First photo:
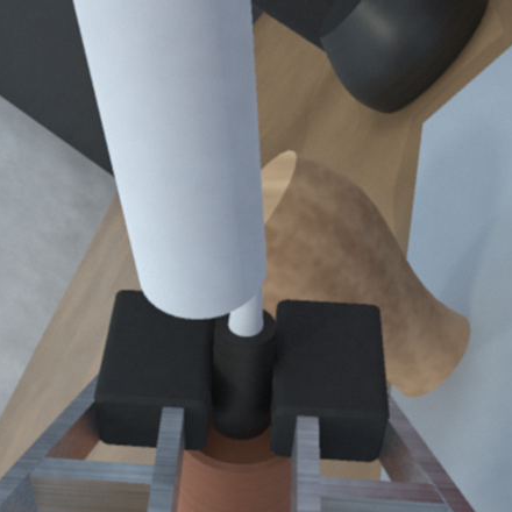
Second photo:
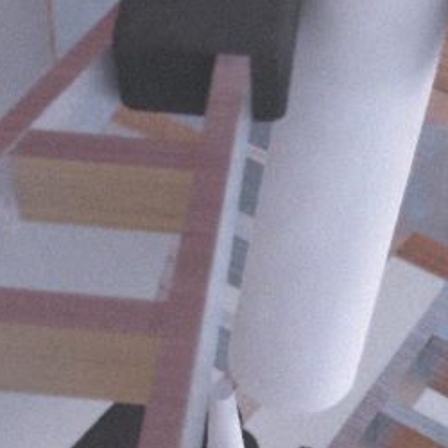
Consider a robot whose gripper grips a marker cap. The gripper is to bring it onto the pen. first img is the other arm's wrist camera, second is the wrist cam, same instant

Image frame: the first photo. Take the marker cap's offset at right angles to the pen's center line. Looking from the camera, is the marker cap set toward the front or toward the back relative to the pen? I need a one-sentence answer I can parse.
It is set toward the front.

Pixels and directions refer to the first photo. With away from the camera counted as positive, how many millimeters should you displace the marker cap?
4.3 mm

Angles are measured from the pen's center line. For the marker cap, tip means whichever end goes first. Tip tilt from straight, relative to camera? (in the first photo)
10° away from the camera.

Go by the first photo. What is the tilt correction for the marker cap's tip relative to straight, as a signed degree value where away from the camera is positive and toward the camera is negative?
-10°

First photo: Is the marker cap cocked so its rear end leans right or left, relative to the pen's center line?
left

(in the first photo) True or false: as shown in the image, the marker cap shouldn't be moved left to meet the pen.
True

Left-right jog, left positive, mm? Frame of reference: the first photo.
-3.9 mm

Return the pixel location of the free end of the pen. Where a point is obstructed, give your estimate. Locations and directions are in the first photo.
(250, 251)

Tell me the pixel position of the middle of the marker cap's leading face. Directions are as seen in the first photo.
(203, 271)

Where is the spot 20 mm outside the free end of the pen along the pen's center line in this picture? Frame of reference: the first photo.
(264, 24)

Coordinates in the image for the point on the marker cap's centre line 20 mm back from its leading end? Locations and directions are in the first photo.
(172, 61)

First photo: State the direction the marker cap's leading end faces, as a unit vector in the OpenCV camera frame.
[0.09, 0.60, 0.79]

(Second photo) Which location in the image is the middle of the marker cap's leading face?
(291, 363)

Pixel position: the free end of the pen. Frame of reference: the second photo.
(221, 390)

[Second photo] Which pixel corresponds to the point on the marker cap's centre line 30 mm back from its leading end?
(360, 63)

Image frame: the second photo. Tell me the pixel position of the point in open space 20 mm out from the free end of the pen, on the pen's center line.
(209, 215)

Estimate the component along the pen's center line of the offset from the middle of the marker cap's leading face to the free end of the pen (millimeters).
1.1 mm

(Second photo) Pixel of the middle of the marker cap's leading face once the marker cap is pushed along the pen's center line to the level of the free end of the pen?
(291, 372)

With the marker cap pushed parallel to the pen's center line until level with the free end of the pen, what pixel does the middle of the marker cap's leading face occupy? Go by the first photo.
(202, 281)

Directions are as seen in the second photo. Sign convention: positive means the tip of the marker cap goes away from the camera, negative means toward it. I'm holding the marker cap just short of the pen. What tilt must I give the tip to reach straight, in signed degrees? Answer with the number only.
4

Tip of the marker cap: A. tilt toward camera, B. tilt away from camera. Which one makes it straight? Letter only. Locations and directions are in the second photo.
B
